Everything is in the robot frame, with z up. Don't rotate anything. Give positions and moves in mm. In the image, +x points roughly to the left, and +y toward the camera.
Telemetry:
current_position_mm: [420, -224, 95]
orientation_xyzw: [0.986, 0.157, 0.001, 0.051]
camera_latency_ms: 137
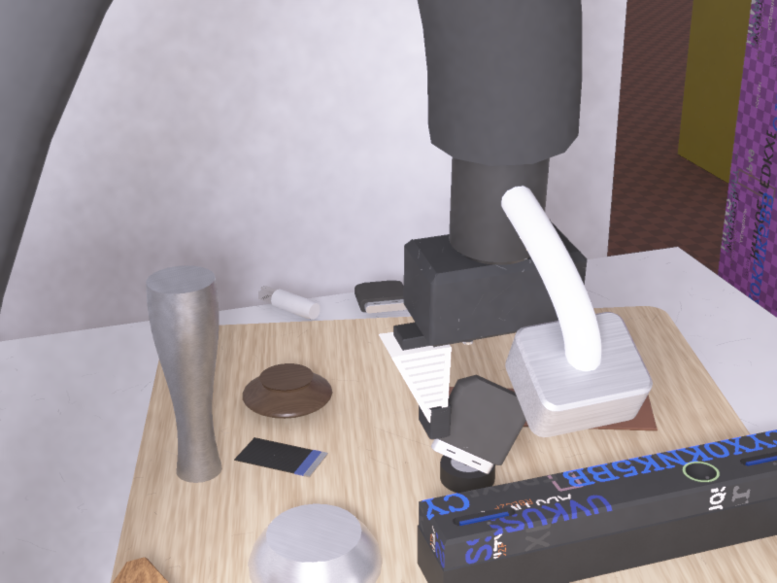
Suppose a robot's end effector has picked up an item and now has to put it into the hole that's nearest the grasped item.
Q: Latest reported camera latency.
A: 137 ms
